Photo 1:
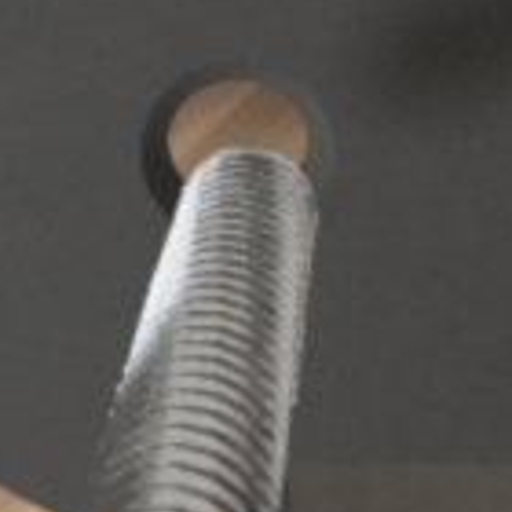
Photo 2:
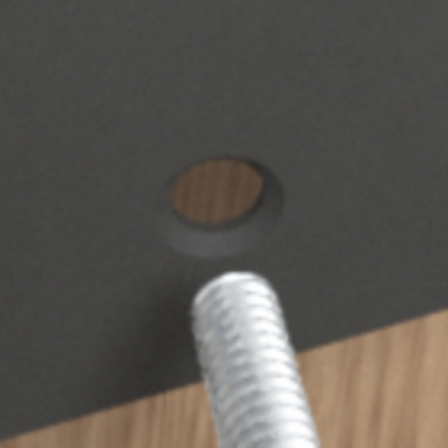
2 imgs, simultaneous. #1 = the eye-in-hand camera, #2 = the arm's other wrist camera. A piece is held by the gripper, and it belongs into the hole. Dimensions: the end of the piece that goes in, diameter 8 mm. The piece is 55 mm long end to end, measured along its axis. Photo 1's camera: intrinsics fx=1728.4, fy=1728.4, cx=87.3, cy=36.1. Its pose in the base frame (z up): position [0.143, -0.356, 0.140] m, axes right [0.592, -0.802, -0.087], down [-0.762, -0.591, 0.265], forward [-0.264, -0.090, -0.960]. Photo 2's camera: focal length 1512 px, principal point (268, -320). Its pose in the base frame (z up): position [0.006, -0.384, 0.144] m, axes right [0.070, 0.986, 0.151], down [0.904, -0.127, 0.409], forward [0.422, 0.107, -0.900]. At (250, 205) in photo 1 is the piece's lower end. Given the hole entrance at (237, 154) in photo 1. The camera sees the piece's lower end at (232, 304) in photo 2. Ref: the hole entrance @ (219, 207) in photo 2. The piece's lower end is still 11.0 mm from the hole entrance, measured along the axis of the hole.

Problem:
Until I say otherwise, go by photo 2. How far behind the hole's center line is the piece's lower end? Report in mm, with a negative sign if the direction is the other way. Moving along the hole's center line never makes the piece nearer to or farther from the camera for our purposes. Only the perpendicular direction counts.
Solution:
1.0
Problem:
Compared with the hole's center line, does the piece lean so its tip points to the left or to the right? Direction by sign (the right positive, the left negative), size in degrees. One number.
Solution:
-4
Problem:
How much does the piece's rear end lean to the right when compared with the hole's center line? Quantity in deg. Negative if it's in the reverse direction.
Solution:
4
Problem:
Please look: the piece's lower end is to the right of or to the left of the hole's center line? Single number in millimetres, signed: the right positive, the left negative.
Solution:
-0.3
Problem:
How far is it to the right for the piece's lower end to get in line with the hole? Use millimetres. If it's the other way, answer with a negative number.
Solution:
0.3
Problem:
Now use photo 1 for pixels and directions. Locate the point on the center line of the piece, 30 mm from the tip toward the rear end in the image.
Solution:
(194, 455)
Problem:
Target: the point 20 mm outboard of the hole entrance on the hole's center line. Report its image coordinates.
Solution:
(235, 276)
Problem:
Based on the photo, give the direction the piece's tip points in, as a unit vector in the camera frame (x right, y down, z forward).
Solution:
[0.17, -0.26, 0.95]
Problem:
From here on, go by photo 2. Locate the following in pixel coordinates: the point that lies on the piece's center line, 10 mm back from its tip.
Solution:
(255, 391)
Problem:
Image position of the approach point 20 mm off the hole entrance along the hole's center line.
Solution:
(248, 378)
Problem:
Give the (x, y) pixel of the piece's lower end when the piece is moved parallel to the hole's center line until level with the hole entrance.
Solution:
(217, 216)
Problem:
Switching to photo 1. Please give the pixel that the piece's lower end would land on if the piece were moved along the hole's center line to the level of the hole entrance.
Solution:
(249, 145)
